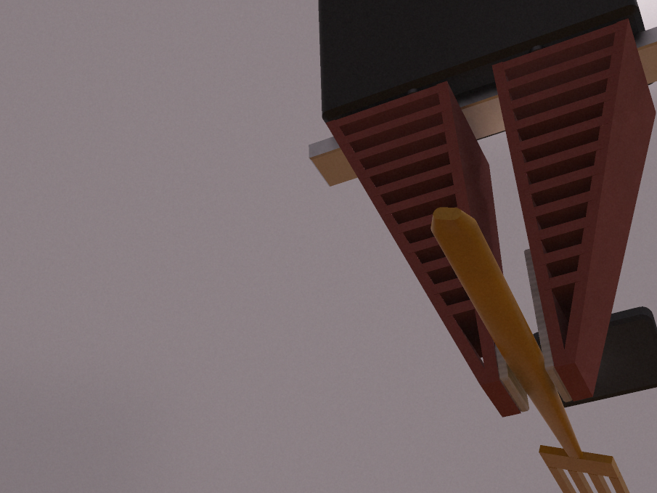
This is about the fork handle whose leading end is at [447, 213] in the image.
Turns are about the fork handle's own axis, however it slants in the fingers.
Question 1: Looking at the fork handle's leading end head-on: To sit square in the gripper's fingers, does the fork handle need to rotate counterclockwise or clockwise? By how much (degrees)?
counterclockwise, 21 degrees
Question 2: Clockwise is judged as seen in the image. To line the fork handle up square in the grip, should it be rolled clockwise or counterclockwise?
counterclockwise
